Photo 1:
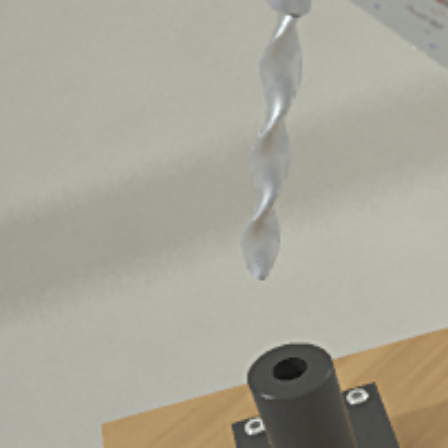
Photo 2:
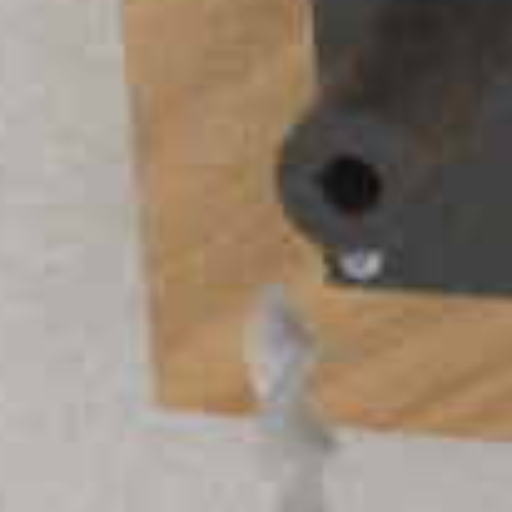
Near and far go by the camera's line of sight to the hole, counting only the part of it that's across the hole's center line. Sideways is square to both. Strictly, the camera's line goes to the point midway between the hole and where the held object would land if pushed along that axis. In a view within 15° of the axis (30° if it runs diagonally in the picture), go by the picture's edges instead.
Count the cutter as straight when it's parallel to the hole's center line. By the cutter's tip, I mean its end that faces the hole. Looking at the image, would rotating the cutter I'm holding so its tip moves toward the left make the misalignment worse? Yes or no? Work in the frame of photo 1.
Yes
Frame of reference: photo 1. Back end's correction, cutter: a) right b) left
b
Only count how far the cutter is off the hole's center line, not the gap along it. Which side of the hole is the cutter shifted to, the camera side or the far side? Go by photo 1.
The camera side, 1.2 mm.
